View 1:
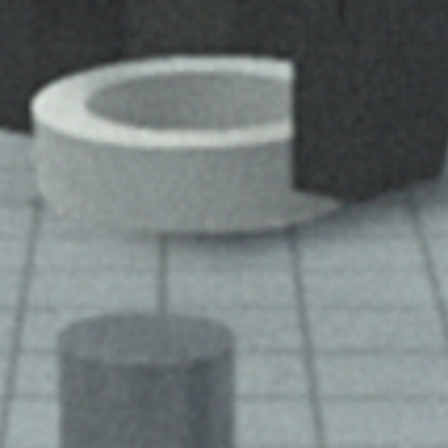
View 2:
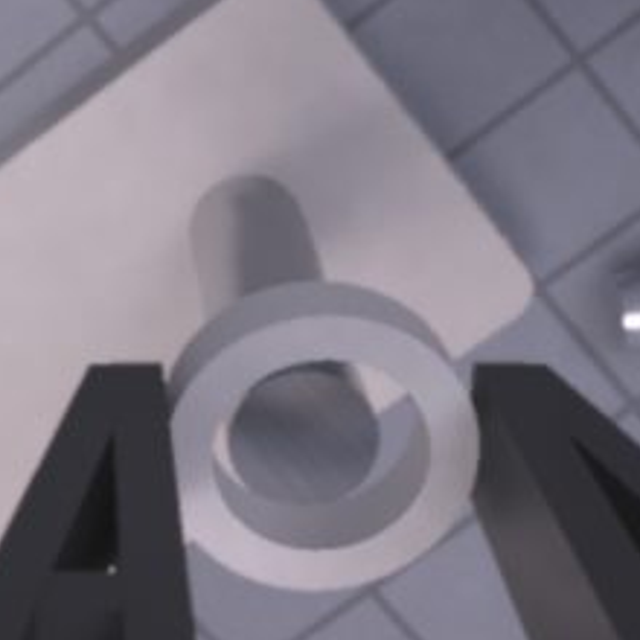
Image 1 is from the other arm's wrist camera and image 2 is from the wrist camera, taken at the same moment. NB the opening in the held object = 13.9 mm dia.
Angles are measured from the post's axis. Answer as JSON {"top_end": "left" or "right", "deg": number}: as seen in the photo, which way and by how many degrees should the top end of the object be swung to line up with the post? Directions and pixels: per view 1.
{"top_end": "right", "deg": 2}
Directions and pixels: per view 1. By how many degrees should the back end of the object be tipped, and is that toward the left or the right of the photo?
2°, toward the right.
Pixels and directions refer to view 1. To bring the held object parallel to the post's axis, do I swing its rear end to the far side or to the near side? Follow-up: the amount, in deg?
far side, 3 deg
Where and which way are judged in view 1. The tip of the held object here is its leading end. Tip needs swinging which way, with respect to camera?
Toward the camera.
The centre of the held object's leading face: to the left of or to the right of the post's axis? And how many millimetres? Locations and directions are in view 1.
right, 3.4 mm
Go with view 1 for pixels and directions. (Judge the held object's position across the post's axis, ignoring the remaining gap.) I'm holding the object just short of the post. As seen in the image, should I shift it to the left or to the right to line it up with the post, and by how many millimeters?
To the left, 3.4 mm
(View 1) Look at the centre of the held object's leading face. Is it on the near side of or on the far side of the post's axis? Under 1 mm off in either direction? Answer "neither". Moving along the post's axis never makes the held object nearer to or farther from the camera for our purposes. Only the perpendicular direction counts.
far side
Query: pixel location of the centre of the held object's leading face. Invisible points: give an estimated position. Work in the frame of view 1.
(201, 184)
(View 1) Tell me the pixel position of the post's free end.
(146, 337)
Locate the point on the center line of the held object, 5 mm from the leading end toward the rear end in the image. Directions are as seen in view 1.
(199, 104)
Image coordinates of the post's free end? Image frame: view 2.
(303, 441)
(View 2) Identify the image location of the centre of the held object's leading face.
(310, 415)
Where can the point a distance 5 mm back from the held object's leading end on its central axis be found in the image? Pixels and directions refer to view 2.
(321, 455)
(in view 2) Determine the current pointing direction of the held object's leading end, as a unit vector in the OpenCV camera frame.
[0.00, -0.33, 0.94]
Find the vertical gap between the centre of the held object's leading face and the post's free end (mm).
8.1 mm
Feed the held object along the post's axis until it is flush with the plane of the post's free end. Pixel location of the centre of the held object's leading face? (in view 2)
(295, 361)
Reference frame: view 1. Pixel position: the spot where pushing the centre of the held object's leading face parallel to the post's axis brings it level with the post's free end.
(201, 312)
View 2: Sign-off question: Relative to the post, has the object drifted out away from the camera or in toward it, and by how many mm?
In toward the camera, 6.2 mm
